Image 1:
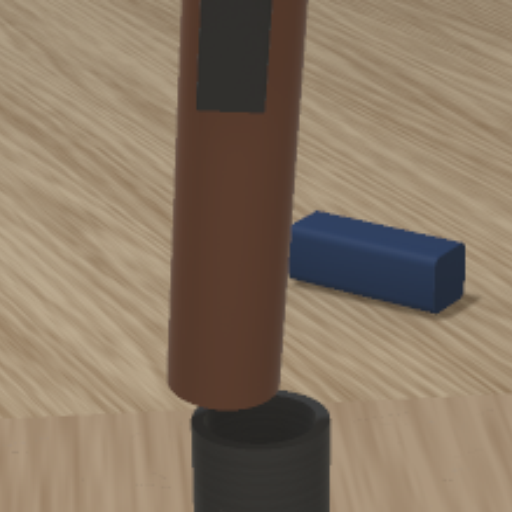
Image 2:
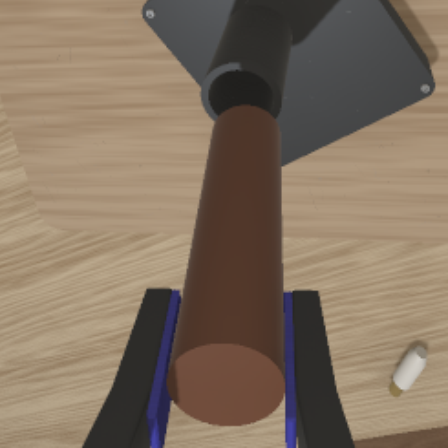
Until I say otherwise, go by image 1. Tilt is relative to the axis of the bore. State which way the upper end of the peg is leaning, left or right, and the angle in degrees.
Right, 4 degrees

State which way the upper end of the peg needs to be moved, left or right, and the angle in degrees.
Left, 4 degrees

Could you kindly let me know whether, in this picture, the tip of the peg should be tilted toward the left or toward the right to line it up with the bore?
The tip should be tilted toward the right.

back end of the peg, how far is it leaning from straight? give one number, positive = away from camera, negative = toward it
-6°

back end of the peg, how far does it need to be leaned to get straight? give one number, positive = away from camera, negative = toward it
+6°

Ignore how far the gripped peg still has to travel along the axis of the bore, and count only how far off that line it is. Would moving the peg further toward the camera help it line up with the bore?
No

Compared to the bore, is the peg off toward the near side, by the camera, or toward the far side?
Toward the near side, 3.5 mm.

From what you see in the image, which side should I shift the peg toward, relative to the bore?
The right
